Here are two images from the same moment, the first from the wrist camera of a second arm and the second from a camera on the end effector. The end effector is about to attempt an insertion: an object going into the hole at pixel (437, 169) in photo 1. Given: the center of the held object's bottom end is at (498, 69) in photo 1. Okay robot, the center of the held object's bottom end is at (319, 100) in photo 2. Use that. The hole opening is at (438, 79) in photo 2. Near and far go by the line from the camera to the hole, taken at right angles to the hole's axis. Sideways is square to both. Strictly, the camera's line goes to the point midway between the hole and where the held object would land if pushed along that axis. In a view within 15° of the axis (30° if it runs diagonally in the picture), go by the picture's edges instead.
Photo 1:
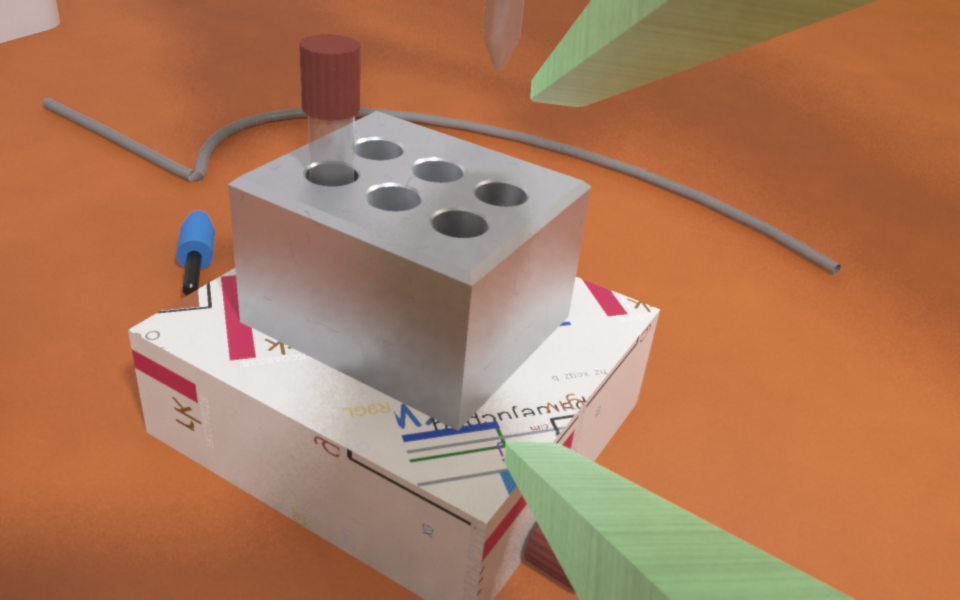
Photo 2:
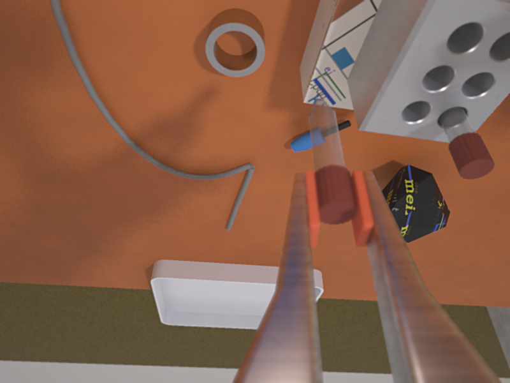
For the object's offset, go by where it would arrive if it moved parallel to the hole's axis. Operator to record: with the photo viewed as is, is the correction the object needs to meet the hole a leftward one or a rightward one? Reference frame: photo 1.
Leftward
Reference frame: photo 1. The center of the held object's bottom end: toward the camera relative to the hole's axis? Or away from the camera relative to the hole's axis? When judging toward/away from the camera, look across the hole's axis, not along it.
Away
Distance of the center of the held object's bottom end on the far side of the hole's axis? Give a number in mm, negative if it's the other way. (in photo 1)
39.2
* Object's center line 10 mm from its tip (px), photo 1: (502, 26)
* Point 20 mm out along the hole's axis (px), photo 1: (443, 72)
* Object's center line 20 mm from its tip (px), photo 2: (326, 143)
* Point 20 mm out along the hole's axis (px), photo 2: (457, 119)
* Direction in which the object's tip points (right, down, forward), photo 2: [0.01, -0.80, 0.60]
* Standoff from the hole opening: 7.6 mm
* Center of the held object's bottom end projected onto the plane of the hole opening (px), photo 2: (317, 86)
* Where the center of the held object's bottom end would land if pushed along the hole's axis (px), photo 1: (495, 100)
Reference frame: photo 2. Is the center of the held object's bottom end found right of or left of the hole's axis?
Left
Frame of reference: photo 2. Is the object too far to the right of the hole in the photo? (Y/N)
N
